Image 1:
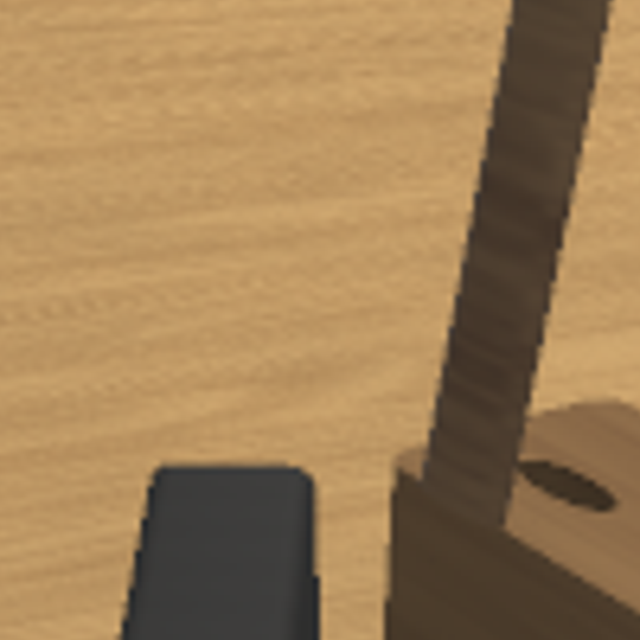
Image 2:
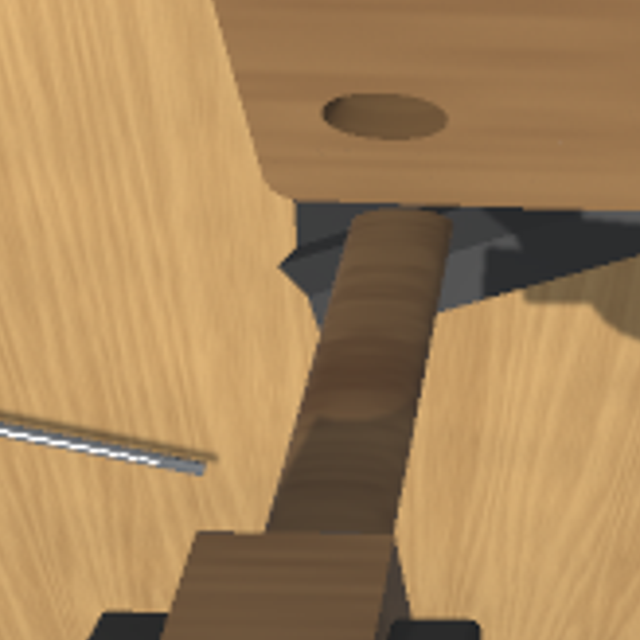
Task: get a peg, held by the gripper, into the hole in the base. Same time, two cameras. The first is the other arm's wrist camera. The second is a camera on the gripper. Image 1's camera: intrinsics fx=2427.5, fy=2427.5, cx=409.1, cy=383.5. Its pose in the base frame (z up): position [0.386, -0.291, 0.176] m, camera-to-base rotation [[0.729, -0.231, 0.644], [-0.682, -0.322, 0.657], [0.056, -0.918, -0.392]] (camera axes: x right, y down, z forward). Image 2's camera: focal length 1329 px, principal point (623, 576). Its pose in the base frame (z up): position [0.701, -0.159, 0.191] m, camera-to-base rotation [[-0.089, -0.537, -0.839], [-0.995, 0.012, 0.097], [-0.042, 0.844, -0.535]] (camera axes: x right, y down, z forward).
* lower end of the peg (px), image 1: (461, 504)
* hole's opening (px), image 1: (566, 484)
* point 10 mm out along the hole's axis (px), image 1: (573, 410)
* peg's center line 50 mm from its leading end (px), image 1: (542, 96)
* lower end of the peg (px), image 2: (402, 224)
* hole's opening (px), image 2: (384, 116)
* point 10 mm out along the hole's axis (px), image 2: (373, 168)
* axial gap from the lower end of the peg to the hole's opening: 1.8 mm
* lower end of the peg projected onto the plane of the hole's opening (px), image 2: (404, 216)
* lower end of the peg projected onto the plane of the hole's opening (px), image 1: (460, 517)
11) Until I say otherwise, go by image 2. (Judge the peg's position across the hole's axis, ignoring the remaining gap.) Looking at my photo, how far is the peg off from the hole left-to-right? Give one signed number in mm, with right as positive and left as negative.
+5.1 mm
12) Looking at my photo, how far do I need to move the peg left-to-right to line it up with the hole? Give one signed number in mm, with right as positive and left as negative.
-5.1 mm
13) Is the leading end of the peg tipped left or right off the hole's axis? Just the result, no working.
right
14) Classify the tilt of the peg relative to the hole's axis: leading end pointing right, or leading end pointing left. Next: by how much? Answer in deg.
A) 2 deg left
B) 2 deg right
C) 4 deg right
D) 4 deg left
B
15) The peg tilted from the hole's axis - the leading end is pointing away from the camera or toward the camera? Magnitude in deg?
away, 8 deg
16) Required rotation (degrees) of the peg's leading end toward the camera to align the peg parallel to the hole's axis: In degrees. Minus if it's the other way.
8
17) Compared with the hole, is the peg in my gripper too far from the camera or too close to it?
It's too far from the camera.
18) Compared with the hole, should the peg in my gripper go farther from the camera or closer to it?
It should go closer to the camera.
